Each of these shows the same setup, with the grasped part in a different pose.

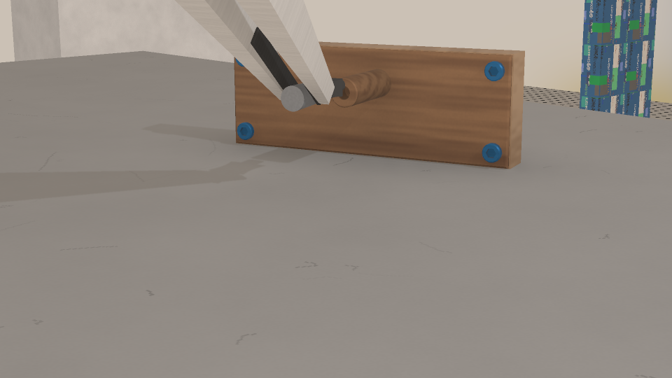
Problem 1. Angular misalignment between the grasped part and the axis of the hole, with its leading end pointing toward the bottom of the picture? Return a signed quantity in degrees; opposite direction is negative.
-1
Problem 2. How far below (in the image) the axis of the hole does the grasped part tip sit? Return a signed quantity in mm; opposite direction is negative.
-2.9
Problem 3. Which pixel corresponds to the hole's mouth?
(343, 92)
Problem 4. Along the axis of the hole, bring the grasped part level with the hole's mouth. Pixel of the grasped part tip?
(343, 83)

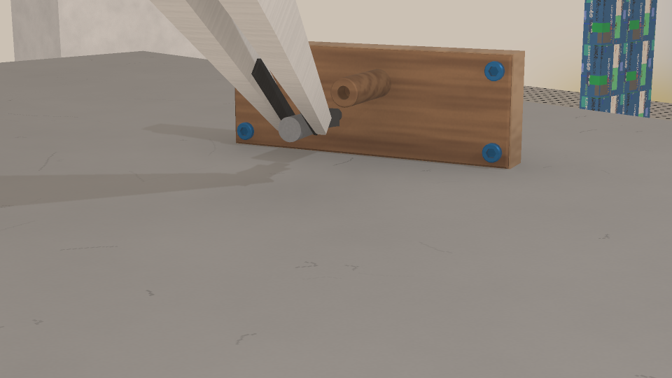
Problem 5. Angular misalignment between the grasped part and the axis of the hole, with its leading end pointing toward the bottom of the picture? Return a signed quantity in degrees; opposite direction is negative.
0
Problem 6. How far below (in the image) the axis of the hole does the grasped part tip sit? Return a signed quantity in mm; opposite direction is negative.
+6.5
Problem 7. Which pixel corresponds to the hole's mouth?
(343, 92)
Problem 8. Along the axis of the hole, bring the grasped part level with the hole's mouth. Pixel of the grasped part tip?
(337, 114)

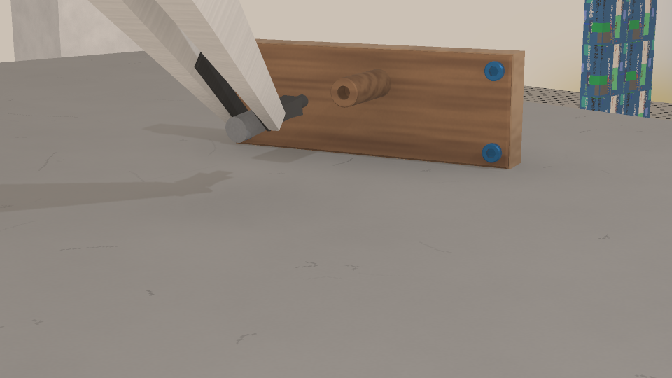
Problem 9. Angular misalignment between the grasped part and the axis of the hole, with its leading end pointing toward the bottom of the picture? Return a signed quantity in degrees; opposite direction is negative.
-5
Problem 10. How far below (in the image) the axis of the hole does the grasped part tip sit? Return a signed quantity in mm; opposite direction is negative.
-1.1
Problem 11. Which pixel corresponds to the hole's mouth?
(343, 92)
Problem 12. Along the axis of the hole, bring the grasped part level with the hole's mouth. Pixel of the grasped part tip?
(334, 92)

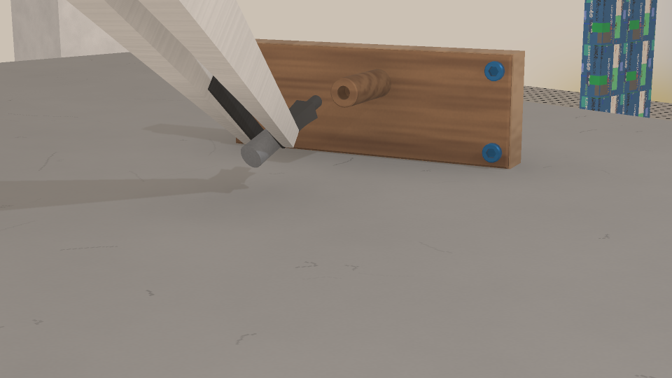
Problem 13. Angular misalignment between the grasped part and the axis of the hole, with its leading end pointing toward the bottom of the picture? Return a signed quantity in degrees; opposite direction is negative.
-18
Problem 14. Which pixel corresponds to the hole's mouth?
(343, 92)
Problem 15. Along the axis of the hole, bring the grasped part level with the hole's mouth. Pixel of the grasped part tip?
(336, 94)

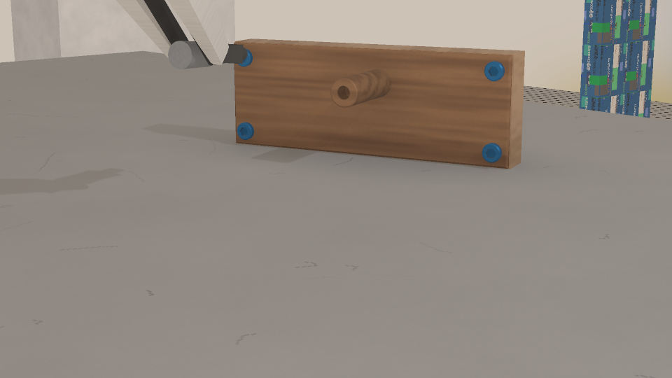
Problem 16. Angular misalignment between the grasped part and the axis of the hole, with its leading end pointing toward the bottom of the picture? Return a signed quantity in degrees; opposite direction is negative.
+4
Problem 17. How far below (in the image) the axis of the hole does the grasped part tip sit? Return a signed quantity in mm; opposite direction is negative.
-19.7
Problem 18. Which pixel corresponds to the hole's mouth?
(343, 92)
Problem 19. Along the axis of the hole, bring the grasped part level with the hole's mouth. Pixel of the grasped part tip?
(299, 43)

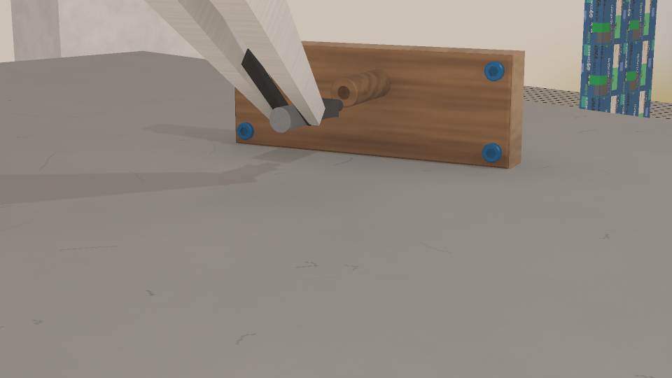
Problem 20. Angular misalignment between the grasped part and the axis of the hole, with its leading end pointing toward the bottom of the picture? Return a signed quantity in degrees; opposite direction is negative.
+1
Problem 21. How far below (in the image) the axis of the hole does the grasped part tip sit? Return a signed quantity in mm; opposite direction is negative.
+3.6
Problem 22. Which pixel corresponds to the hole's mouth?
(343, 92)
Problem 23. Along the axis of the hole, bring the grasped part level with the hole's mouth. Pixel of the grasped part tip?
(342, 104)

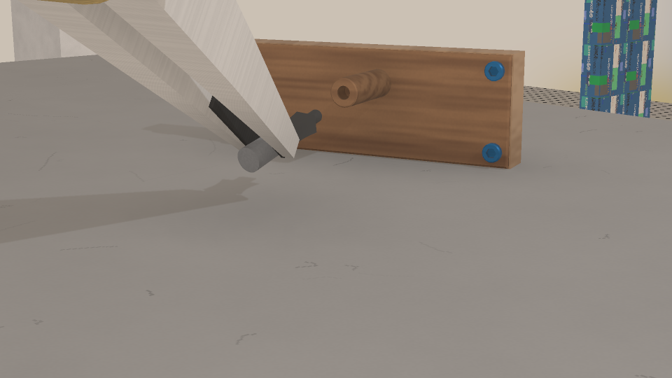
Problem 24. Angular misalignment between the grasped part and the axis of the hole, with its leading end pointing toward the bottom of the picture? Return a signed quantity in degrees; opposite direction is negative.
-11
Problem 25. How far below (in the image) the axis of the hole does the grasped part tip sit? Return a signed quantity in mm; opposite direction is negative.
+4.6
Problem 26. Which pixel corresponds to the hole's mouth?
(343, 92)
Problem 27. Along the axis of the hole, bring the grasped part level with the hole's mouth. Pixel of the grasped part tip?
(353, 104)

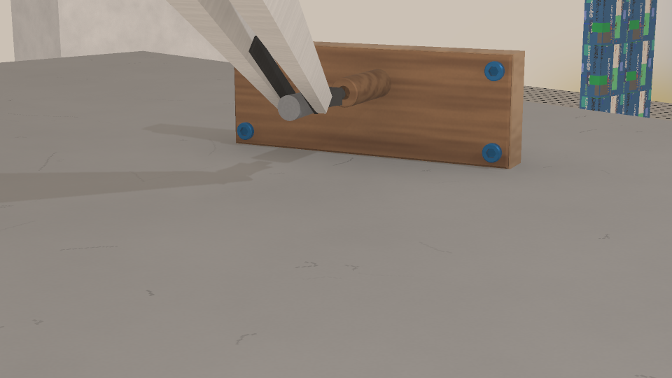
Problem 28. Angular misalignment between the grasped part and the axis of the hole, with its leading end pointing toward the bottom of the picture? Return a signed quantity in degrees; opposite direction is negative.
0
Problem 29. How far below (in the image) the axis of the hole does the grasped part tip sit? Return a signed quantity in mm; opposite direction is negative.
0.0
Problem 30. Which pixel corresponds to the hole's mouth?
(343, 92)
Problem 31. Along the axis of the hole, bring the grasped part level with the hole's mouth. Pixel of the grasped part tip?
(343, 92)
